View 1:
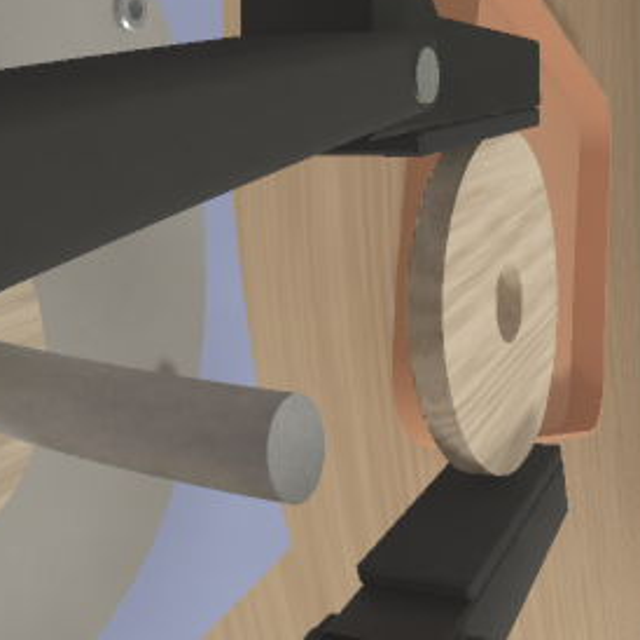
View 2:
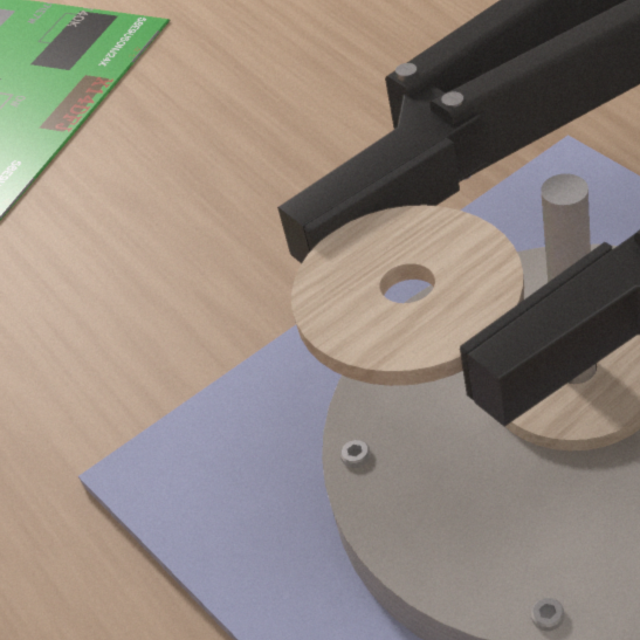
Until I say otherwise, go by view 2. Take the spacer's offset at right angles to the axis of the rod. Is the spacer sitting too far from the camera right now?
No
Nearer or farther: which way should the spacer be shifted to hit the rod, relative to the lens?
Farther
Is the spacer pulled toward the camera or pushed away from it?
pulled
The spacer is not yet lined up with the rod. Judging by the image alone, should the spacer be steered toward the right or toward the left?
Toward the right
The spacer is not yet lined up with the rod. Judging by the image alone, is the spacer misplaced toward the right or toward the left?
Toward the left
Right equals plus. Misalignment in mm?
-32 mm
